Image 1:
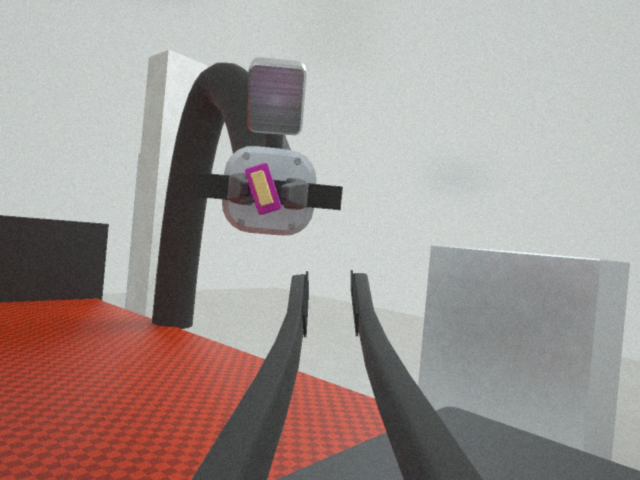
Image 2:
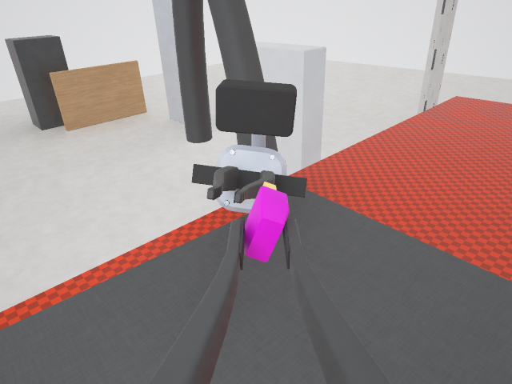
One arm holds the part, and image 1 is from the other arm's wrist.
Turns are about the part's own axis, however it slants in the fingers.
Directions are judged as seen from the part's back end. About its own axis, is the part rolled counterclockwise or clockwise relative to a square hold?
clockwise
